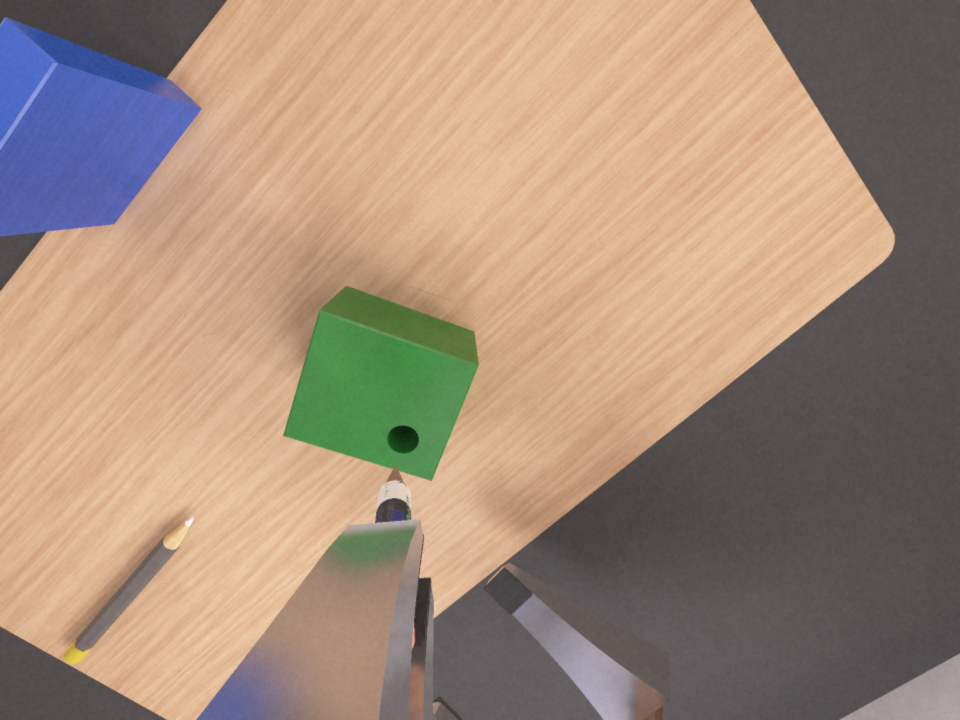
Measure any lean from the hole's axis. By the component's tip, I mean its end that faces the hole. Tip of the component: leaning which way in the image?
Left
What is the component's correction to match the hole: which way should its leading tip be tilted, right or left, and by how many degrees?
Right, 4 degrees
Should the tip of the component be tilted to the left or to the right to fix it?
The tip should be tilted to the right.
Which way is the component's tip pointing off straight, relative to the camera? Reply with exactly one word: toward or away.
away
